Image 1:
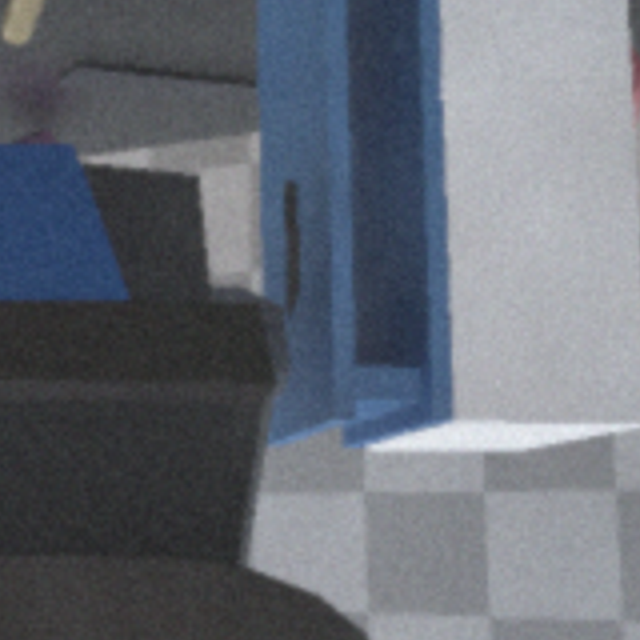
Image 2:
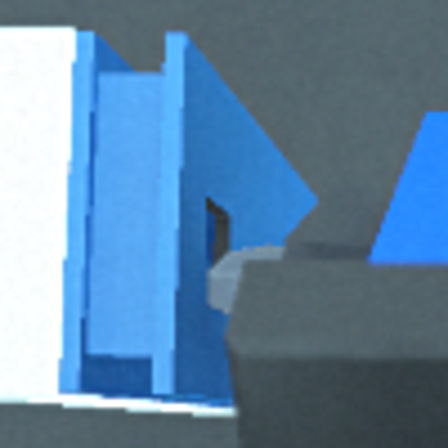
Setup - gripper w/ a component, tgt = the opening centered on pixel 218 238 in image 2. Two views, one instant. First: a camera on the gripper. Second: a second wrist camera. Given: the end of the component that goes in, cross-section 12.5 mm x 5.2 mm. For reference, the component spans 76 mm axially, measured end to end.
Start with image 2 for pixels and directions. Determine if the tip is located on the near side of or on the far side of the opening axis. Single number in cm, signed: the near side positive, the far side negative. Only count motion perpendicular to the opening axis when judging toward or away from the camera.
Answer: 1.12
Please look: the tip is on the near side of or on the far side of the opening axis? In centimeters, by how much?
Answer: Near side, 1.12 cm
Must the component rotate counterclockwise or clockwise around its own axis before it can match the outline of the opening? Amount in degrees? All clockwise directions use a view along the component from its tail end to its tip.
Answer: Clockwise, 19.8°
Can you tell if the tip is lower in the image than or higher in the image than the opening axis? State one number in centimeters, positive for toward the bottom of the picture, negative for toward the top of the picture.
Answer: 0.41
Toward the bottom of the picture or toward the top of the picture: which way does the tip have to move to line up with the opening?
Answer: Up
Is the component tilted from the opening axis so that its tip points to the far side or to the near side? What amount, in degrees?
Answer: Far side, 0.8°
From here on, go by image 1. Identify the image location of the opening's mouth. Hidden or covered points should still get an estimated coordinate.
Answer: [292, 245]
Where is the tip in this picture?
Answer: [281, 345]
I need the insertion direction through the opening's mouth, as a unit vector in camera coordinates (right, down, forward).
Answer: [1.00, 0.01, 0.00]
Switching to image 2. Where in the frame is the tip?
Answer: [218, 279]
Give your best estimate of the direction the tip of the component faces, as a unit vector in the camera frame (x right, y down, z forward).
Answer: [-0.99, -0.11, 0.01]
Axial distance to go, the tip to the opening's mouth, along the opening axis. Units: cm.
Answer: 0.22 cm
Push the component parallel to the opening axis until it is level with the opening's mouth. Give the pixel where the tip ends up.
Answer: [194, 279]
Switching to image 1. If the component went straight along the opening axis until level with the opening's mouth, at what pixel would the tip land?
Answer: [305, 345]
